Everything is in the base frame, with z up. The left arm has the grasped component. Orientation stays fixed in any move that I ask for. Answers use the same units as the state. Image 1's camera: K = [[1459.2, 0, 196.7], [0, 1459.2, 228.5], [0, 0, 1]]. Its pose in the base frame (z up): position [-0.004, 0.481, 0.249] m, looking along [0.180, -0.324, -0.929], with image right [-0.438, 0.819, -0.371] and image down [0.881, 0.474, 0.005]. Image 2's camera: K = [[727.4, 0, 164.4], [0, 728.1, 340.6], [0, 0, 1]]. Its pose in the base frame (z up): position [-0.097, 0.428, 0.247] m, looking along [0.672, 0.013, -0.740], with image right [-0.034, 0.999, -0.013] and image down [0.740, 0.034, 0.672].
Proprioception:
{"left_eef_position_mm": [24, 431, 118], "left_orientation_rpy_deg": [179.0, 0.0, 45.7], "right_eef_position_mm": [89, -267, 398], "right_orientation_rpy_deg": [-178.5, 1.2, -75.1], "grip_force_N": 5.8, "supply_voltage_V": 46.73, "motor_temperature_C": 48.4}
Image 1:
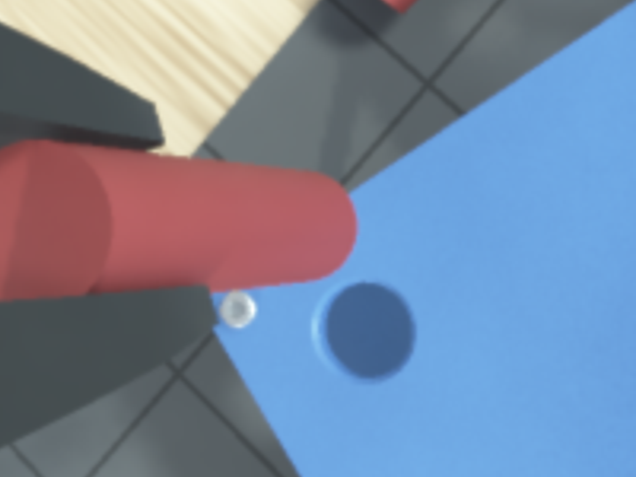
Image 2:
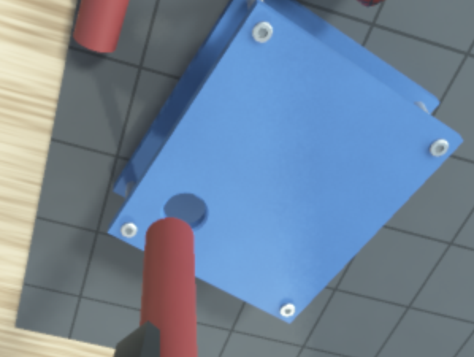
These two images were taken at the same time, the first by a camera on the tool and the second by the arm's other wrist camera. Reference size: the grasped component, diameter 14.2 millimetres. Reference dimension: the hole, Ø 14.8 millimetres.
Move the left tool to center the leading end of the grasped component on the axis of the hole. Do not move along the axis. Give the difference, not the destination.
[15, 5, 0]

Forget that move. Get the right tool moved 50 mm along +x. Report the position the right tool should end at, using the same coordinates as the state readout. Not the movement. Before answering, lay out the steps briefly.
Now at [89, -267, 398]
Move by [50, 0, 0]
x: 89 + 50 = 139
y: -267 + 0 = -267
z: 398 + 0 = 398
So: [139, -267, 398]
